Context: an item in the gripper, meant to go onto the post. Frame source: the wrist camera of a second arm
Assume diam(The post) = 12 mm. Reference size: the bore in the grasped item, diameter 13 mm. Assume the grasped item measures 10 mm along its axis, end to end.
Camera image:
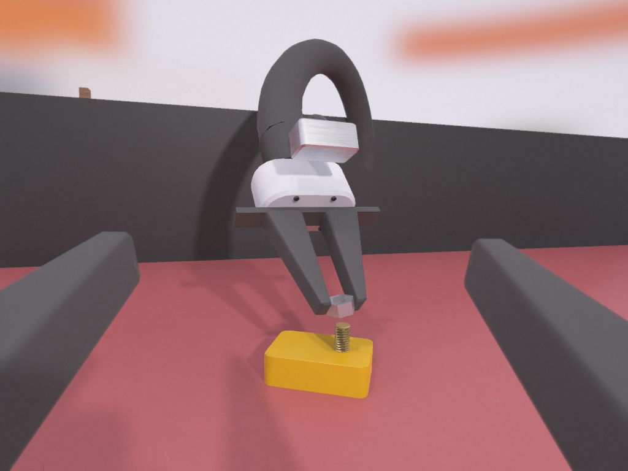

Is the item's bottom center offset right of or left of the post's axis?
Left

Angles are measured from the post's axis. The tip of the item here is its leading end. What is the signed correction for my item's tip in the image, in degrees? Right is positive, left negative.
-9°

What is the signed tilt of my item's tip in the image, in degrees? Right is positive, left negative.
9°

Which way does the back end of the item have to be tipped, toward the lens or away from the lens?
Away from the lens
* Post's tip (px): x=342, y=324
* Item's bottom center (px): x=341, y=312
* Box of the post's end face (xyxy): [335, 322, 350, 327]
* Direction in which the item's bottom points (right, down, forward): [0.15, 0.97, 0.21]
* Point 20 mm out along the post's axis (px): x=343, y=299
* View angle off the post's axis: 69°
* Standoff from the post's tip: 11.5 mm
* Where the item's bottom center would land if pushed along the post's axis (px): x=340, y=326
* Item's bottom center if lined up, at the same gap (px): x=343, y=310
